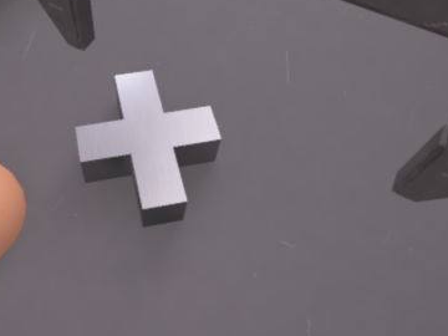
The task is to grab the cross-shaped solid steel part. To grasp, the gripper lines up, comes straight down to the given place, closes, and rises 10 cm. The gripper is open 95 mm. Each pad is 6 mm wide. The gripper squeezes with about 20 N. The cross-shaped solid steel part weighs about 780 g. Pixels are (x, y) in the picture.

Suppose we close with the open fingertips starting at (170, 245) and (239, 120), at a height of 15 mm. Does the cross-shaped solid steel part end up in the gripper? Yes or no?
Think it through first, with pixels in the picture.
Way in: clear.
The fingers overlap it by 12 mm from their tips.
They only catch its edge, so the first finger pushes it aside.
Answer: No
